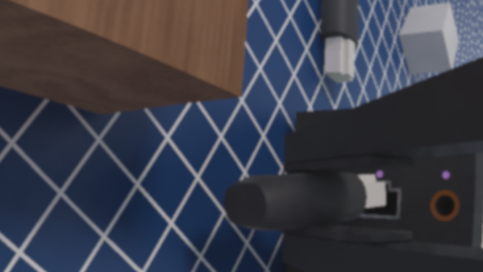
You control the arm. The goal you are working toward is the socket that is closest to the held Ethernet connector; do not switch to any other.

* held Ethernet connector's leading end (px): (369, 193)
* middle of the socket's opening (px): (378, 203)
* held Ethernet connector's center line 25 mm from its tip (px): (317, 198)
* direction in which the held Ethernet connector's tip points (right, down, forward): [0.81, -0.04, 0.59]
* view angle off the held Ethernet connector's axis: 32 degrees
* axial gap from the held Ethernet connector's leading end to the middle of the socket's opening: 4 mm
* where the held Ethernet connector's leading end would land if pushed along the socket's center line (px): (373, 194)
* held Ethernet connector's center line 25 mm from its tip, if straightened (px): (333, 186)
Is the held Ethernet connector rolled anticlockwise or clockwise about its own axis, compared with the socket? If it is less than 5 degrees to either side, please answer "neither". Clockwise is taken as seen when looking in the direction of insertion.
neither
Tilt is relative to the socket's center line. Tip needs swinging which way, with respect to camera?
Away from the camera.
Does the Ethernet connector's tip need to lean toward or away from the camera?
It needs to lean away from the camera.
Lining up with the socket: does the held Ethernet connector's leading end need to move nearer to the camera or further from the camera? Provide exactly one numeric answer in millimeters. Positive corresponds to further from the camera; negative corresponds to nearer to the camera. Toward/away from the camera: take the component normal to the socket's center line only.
-2
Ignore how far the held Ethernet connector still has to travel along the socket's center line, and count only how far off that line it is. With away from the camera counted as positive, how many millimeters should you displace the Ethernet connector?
-2 mm
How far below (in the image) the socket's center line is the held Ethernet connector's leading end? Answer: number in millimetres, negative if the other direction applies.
-2
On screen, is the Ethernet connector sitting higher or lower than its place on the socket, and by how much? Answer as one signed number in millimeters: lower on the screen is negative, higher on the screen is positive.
+2 mm
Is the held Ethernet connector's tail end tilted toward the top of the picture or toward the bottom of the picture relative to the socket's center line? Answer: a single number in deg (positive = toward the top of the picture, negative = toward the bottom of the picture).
-9
